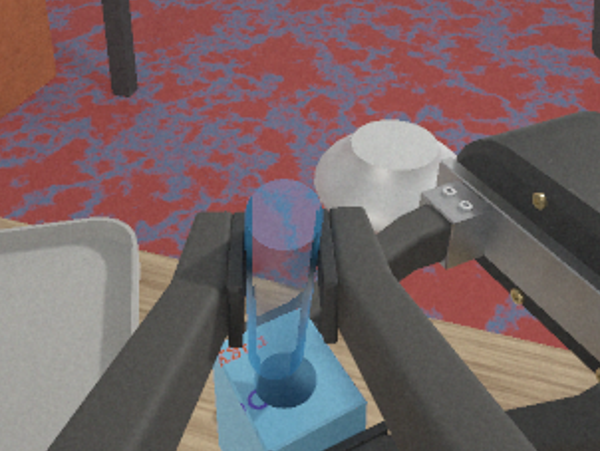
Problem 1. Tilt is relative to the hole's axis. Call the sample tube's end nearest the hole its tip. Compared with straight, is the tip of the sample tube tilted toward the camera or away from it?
The tip is tilted 21° away from the camera.
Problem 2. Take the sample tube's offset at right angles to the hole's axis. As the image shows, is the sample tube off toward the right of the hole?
No
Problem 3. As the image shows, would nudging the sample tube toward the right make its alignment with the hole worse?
No
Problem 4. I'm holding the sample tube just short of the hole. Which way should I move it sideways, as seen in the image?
Right.
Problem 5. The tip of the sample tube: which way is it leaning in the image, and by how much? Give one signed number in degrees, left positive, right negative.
2°
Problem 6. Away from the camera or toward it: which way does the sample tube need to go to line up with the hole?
toward
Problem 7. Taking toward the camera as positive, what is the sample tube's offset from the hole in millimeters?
-2.6 mm
